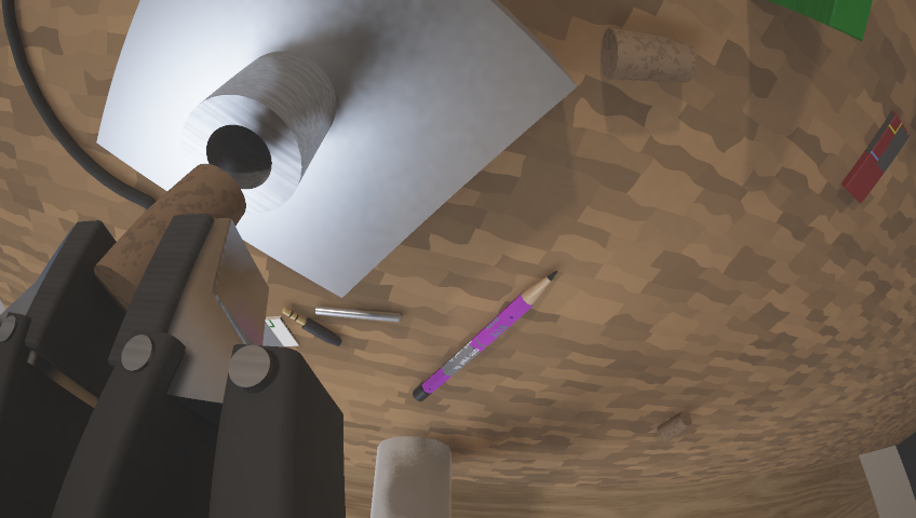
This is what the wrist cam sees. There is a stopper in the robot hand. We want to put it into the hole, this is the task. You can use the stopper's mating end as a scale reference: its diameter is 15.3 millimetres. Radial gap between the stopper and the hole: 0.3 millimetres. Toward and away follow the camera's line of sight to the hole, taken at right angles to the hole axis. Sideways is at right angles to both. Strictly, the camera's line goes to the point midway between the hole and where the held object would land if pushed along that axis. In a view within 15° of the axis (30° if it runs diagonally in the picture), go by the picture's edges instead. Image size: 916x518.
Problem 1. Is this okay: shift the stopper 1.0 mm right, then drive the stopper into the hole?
No. That move goes the wrong way. Swing the stopper's rear end 5 degrees right and 12 degrees toward the camera, pivoting on its tip. Move the stopper 1.0 mm left. Then slide it straight in.
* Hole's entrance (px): (238, 158)
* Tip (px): (218, 192)
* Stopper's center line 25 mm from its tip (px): (138, 290)
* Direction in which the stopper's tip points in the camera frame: [0.22, -0.71, 0.67]
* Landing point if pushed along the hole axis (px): (242, 160)
